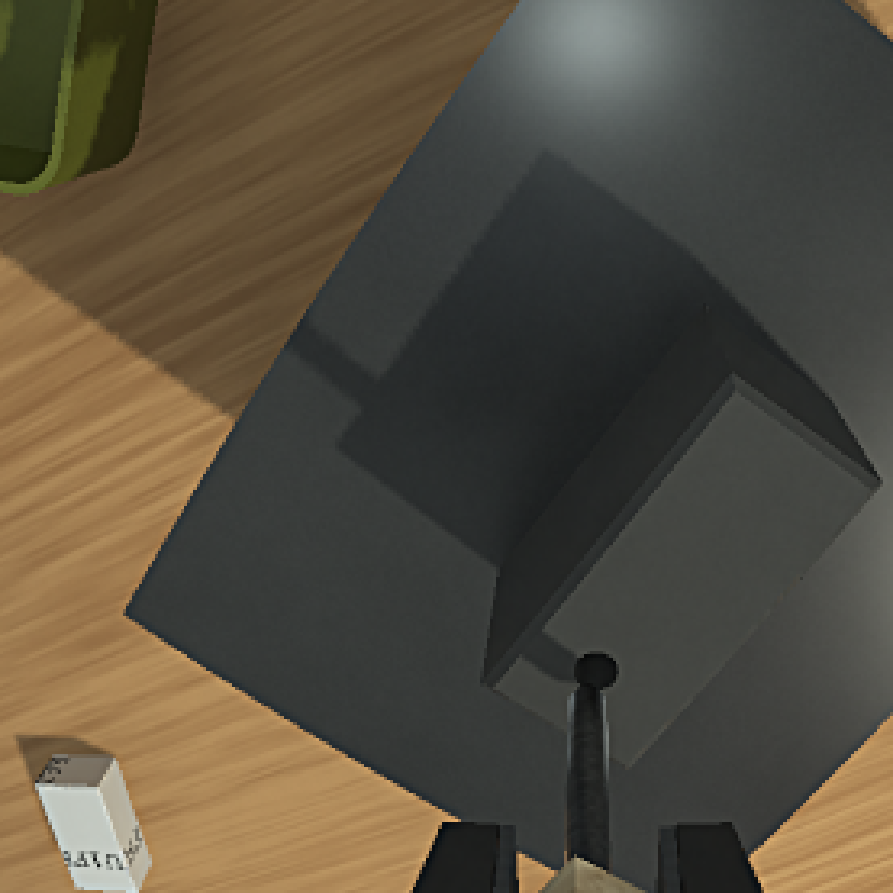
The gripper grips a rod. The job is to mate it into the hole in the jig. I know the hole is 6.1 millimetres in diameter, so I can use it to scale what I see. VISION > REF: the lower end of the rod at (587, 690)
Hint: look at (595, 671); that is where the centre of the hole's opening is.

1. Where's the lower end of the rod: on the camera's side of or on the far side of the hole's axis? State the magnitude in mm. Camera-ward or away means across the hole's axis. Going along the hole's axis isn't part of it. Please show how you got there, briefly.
Tip at (587, 690), hole at (595, 671)
Gap along the axis ≈ 1.6 mm
Pushed straight in, it lands at (587, 683)
Its miss has a component of 12.1 px away from the camera
Scale that way ≈ 6.17 px/mm
Offset = 12.1 / 6.17 = 2.0 mm
So: Far side, 2.0 mm
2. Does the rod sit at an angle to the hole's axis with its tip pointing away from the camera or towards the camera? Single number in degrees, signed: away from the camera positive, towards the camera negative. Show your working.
Tip at (587, 690)
30 mm back along its center line: (587, 833)
If it were straight, that would be at (587, 833)
The difference has a component of 0.0 px towards the camera
At about 6.65 px/mm, that's 0.0 / 6.65 = 0.0 mm
Its back end leans asin(0.0 / 30) = 0° that way
So: 0
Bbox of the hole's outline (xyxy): [573, 652, 618, 690]
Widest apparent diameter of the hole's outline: 45 px
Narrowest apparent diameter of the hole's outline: 38 px
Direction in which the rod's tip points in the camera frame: [-0.02, -0.31, 0.95]
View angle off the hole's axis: 32°
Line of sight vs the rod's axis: 33°
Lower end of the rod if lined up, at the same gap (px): (595, 678)
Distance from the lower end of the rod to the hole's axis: 2.3 mm
